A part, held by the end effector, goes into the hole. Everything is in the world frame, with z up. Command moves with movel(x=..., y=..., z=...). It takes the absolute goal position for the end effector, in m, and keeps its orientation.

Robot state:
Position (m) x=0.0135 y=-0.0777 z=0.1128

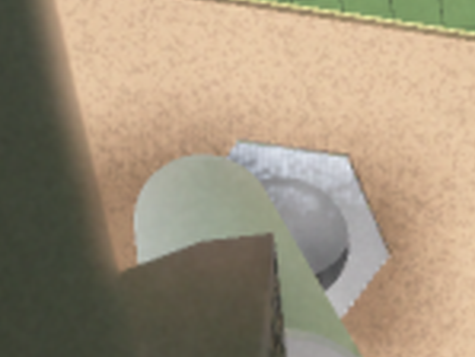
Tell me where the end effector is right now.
x=0.0135 y=-0.0777 z=0.1128
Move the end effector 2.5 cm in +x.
movel(x=0.0385, y=-0.0777, z=0.1128)
